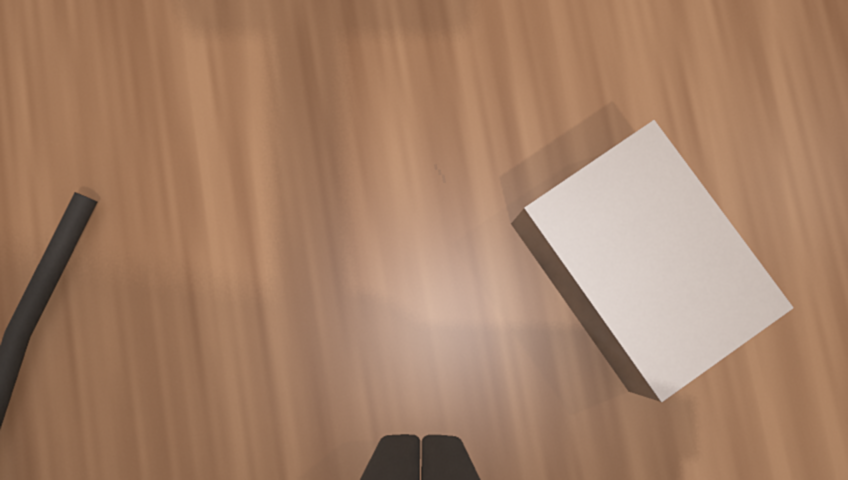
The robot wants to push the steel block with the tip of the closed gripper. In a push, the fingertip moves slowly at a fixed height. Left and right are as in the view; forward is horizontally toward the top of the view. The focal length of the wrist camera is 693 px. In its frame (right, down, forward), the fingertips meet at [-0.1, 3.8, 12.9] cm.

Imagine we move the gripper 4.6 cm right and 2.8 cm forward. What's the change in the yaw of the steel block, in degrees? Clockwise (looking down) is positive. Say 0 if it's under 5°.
-37

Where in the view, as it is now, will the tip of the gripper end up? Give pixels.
[661, 293]

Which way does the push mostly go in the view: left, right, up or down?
right
